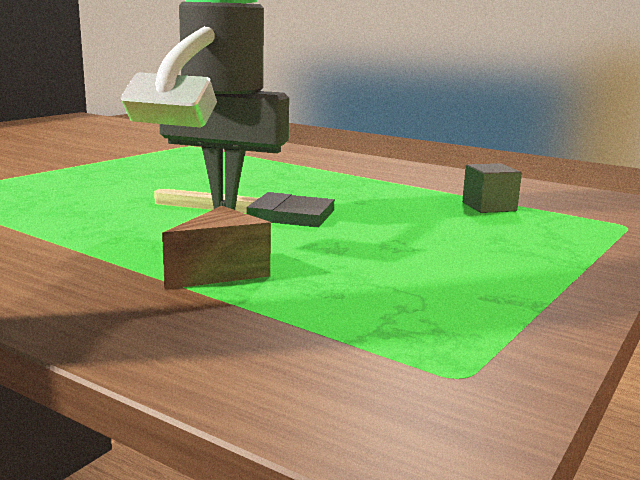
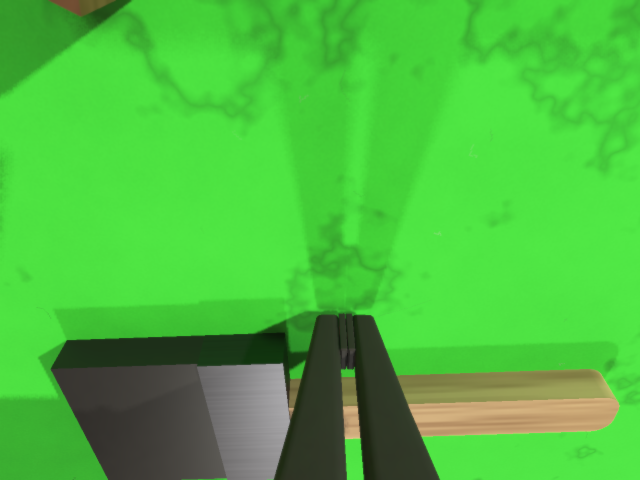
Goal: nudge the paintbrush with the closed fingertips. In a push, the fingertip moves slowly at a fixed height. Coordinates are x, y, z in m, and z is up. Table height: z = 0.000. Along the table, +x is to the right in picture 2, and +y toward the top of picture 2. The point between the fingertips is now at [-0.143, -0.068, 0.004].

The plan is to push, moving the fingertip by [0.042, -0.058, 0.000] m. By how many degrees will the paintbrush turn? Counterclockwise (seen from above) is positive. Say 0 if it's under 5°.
-19

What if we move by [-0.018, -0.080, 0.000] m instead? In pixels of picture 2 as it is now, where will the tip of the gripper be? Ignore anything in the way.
[293, 469]
